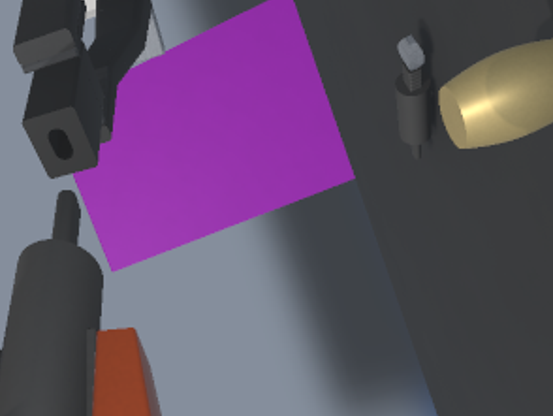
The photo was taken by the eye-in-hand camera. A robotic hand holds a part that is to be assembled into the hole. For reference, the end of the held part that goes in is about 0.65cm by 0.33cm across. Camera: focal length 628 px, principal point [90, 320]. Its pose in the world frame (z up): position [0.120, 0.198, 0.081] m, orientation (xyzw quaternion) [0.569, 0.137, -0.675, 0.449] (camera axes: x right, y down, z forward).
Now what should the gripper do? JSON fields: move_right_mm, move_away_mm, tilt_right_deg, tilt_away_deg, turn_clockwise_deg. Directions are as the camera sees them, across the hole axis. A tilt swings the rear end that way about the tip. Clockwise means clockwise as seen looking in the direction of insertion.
{"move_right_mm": -3.0, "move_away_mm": -2.1, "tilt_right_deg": 0, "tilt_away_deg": -4, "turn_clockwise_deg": -8}

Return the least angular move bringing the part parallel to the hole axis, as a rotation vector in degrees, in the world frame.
[0, 2, 3]

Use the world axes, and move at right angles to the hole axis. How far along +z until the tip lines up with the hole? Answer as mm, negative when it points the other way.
1

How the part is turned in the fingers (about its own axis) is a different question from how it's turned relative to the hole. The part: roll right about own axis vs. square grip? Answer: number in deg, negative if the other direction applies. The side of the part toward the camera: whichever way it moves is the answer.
0

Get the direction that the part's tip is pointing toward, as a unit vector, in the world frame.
[-0.99, 0.01, -0.14]

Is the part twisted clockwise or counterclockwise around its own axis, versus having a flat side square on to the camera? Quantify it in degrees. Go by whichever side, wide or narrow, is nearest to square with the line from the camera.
20 deg counterclockwise

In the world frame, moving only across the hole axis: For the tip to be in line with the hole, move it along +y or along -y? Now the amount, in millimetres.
3 mm +y
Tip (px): [69, 203]
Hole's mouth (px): [60, 144]
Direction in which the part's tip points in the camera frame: [0.07, -0.81, 0.59]
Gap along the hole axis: 13 mm
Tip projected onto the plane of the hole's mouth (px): [75, 156]
